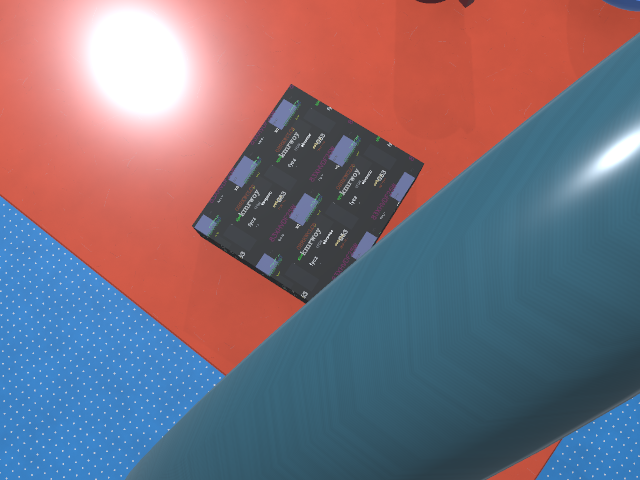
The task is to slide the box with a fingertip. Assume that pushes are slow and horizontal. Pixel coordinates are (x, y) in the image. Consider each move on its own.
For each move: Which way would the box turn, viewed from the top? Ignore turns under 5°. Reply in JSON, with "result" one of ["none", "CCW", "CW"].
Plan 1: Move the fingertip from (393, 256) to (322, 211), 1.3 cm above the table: {"result": "none"}
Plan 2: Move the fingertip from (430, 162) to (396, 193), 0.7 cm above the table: {"result": "CW"}
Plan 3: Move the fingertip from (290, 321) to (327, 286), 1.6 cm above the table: {"result": "CCW"}
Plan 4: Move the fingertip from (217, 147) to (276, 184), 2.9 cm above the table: {"result": "none"}
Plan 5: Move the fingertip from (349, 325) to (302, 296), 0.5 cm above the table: {"result": "CW"}
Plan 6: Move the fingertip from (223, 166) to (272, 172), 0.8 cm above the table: {"result": "CW"}
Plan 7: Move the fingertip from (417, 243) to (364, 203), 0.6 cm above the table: {"result": "CCW"}
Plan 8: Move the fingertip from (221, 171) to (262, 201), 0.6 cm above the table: {"result": "CCW"}
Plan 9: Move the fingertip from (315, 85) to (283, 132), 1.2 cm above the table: {"result": "CCW"}
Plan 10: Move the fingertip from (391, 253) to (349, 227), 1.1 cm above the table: {"result": "none"}
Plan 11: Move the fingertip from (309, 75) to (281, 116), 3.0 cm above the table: {"result": "CCW"}
